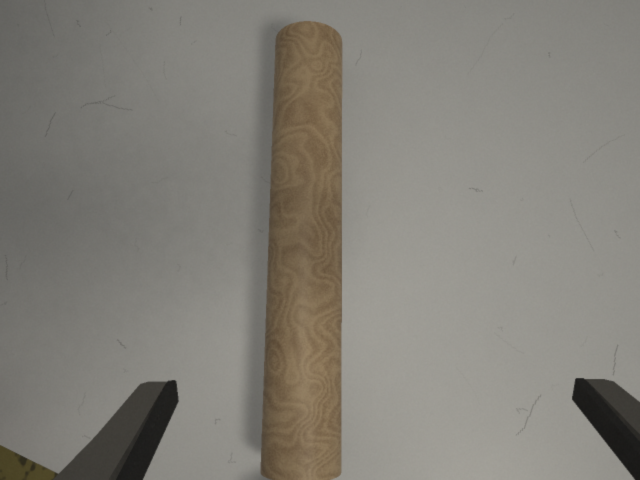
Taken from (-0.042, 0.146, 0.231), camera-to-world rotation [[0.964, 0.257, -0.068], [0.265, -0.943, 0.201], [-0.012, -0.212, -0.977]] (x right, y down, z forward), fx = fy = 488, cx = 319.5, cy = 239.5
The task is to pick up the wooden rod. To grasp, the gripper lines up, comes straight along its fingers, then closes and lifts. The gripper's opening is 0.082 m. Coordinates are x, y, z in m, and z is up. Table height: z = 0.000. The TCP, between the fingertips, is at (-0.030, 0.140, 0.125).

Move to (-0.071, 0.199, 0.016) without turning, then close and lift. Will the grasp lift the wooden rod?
Yes

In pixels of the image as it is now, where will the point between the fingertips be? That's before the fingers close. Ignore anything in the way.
(296, 213)

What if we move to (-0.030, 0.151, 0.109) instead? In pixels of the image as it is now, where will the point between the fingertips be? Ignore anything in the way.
(379, 336)

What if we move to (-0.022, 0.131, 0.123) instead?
(402, 443)
